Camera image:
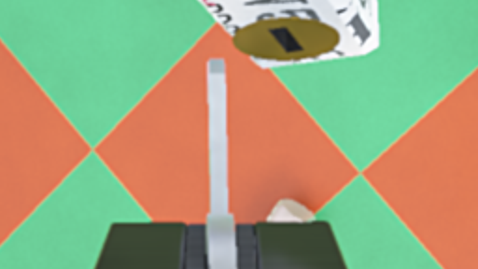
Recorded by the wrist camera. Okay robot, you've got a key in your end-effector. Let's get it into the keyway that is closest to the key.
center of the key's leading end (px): [216, 62]
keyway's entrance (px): [286, 39]
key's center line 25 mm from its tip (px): [219, 257]
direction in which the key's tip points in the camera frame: [-0.03, -0.96, 0.27]
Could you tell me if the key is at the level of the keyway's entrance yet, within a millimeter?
yes
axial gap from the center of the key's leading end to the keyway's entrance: 0.0002 m
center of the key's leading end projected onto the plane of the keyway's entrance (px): [216, 61]
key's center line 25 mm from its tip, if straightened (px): [216, 256]
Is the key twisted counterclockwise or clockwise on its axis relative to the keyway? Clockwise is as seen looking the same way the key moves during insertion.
clockwise
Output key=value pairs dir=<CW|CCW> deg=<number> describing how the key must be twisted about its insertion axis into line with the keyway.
dir=CCW deg=22
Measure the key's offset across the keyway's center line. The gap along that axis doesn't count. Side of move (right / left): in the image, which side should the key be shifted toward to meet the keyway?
Right
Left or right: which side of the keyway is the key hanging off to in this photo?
left
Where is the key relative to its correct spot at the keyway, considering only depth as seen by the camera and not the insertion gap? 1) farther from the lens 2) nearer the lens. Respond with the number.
1
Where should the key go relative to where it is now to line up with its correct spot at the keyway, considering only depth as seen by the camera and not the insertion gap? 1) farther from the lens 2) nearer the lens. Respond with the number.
2
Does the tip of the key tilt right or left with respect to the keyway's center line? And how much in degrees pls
left, 1°
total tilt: 1°
